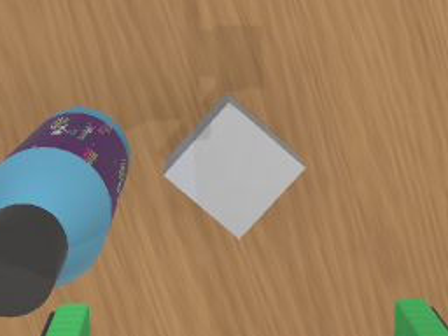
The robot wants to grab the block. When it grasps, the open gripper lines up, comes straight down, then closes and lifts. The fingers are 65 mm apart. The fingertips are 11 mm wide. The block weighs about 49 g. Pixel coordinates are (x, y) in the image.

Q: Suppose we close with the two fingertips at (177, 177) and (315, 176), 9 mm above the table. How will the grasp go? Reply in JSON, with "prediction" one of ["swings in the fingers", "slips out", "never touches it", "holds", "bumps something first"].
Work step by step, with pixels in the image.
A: Way in: a finger hits the block at (175, 175).
Answer: {"prediction": "bumps something first"}
